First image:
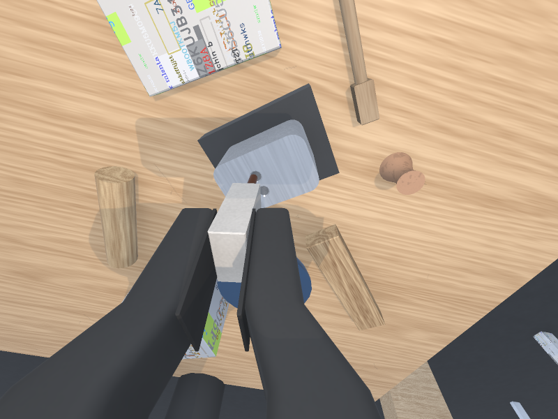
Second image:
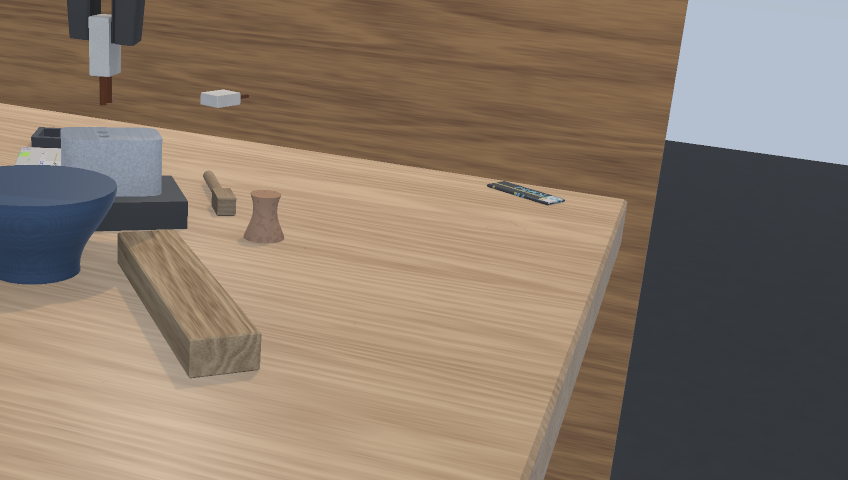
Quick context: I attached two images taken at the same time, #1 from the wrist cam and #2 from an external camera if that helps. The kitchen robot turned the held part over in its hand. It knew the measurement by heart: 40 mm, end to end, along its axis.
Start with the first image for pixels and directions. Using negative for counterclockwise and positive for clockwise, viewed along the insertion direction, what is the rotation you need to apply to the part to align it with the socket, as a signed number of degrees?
-24°

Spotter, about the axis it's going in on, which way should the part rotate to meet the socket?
Counterclockwise

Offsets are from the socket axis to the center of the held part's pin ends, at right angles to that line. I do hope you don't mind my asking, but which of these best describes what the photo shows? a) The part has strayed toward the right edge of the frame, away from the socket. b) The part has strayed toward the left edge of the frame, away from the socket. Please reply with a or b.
b

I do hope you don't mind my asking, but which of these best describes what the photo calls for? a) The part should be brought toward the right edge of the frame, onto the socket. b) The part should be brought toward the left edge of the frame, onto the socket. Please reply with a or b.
a

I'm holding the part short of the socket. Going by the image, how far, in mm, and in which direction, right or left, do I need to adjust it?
2.0 mm, right

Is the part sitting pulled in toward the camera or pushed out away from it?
Pulled in toward the camera, 5.0 mm.

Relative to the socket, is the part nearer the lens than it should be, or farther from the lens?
Nearer

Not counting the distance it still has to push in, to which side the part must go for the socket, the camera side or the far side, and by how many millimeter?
To the far side, 5.0 mm.
